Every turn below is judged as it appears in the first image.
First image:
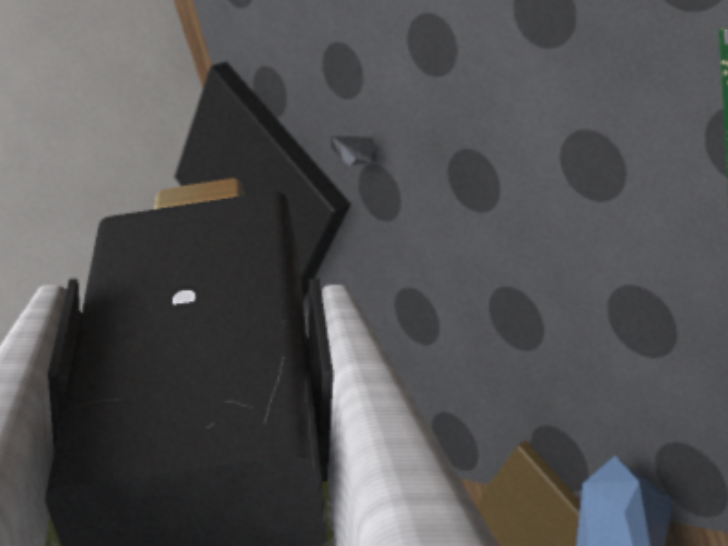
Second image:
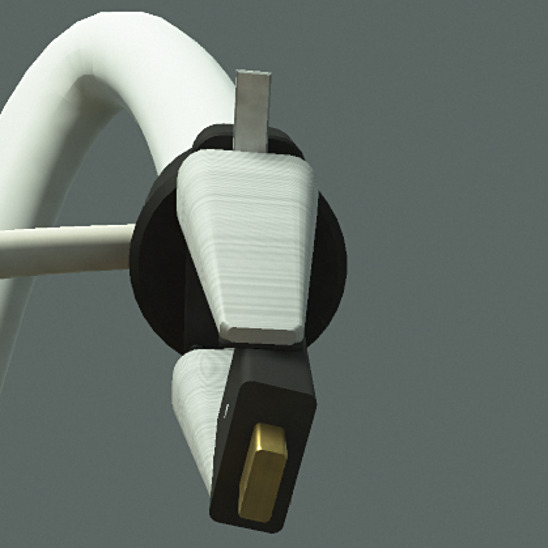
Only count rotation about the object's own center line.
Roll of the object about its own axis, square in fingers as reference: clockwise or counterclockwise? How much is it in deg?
Counterclockwise, 11 deg

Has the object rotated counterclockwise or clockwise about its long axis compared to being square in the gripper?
Counterclockwise

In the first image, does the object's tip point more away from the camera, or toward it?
Away
